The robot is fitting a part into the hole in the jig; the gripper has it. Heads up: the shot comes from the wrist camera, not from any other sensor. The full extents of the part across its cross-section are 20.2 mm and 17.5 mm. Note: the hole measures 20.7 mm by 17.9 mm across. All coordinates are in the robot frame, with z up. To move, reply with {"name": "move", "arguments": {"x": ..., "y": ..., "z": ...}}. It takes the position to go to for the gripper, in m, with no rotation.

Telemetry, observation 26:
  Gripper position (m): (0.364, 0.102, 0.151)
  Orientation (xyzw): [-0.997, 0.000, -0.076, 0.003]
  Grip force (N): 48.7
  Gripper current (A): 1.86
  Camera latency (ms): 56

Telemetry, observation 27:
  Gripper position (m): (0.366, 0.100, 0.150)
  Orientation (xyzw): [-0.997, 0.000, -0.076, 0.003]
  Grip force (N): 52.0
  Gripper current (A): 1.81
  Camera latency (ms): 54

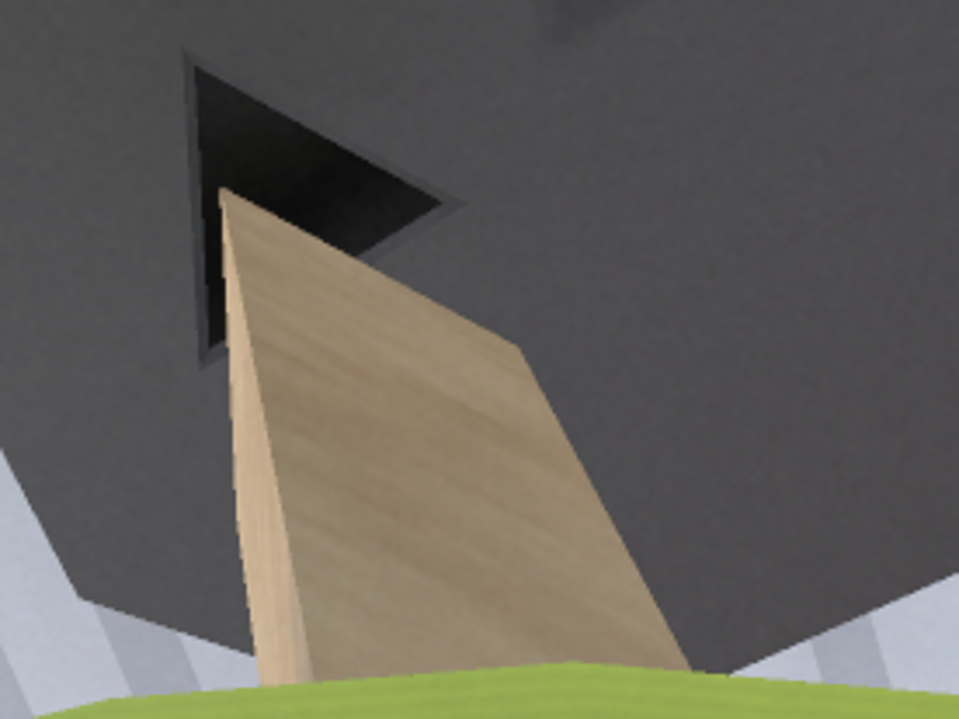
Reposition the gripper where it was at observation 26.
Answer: {"name": "move", "arguments": {"x": 0.364, "y": 0.102, "z": 0.151}}

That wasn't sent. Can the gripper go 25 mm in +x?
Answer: {"name": "move", "arguments": {"x": 0.391, "y": 0.100, "z": 0.150}}

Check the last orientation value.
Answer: [-0.997, 0.000, -0.076, 0.003]
